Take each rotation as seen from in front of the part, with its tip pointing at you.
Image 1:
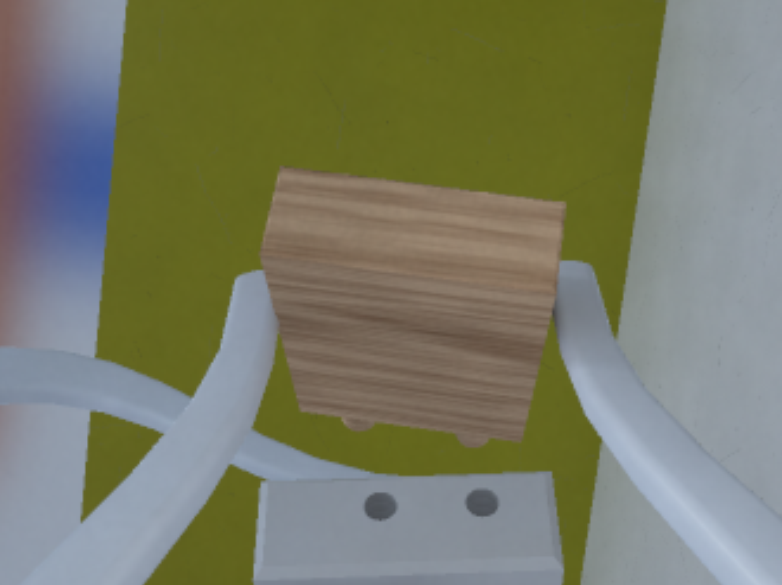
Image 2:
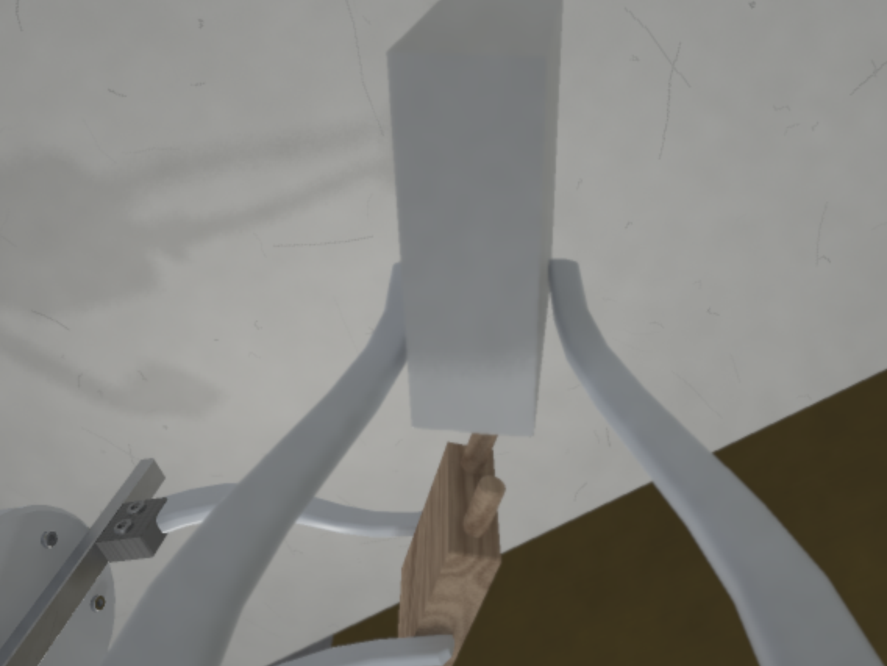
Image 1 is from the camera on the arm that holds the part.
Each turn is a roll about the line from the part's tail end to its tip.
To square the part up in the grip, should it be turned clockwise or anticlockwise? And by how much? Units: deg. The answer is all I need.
clockwise, 10°
